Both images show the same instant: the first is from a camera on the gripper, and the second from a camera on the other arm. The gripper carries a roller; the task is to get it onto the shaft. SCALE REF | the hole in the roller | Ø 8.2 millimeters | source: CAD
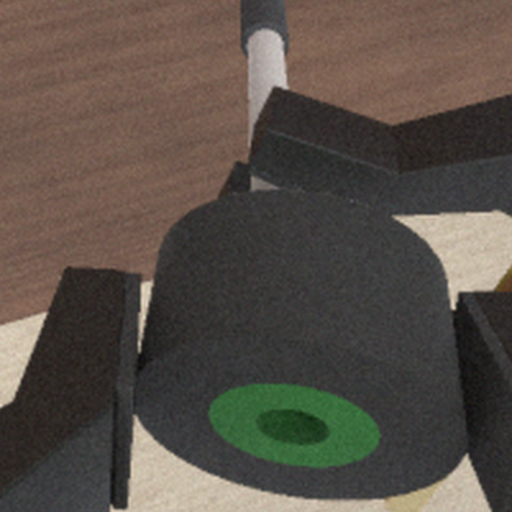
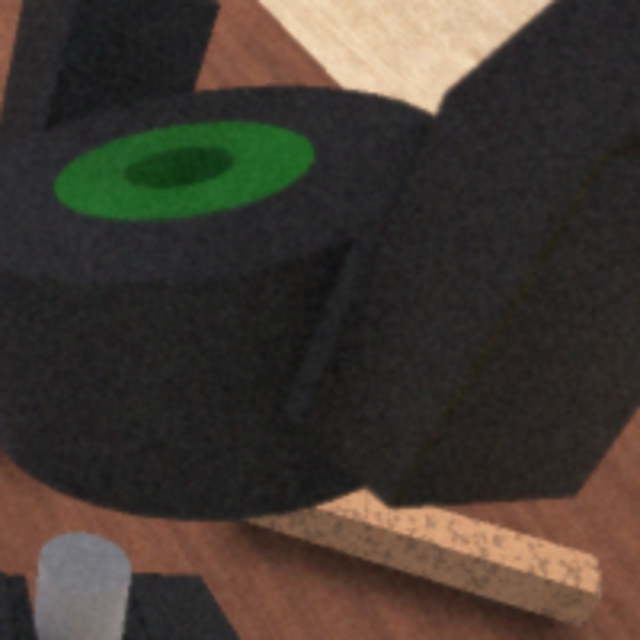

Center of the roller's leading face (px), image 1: (298, 276)
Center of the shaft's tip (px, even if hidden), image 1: (278, 237)
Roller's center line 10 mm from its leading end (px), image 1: (295, 349)
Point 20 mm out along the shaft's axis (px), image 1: (285, 341)
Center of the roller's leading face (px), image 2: (207, 378)
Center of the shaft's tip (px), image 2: (84, 562)
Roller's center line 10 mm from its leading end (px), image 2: (193, 272)
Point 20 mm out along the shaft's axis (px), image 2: (106, 365)
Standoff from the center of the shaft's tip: 17.7 mm
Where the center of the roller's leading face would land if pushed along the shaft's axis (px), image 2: (180, 548)
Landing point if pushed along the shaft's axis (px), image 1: (290, 190)

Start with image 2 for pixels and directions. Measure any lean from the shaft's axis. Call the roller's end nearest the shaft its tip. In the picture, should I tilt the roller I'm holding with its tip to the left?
Yes

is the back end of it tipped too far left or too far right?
left

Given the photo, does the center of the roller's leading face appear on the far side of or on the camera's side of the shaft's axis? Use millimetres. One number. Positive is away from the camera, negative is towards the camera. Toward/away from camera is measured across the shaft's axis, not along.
4.5

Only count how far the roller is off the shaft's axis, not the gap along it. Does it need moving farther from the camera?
No.

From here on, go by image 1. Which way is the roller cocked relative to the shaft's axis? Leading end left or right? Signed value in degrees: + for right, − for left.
7

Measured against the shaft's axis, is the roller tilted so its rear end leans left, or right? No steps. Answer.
Left
